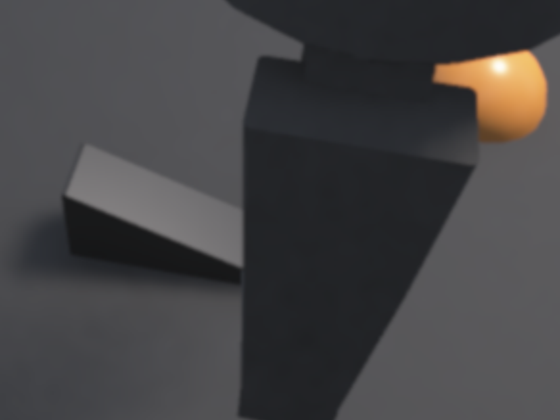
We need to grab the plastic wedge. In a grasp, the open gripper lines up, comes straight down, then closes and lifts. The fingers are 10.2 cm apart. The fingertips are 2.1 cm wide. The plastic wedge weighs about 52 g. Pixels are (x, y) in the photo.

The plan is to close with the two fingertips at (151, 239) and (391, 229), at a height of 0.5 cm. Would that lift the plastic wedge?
No
